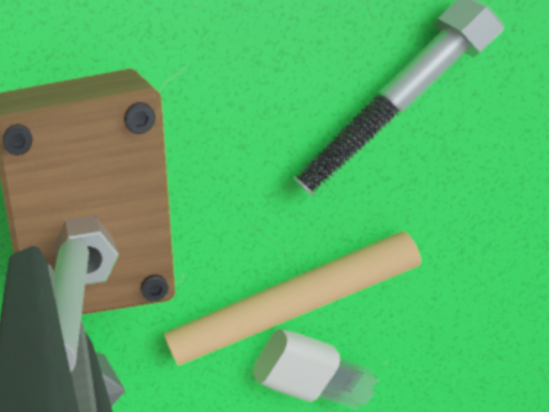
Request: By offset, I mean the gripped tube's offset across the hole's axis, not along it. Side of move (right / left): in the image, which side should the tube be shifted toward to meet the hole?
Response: Right

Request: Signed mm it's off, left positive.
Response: 2.7 mm

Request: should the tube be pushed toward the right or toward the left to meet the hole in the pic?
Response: toward the right

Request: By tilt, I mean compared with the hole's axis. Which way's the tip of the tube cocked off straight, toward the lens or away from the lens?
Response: Away

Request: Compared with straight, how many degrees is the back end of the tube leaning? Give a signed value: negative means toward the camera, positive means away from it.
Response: -5.9°

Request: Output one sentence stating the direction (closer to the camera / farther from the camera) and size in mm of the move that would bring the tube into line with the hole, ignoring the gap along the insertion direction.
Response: Move it 3.6 mm farther from the camera.

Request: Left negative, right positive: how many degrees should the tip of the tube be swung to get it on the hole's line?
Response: -6.6°
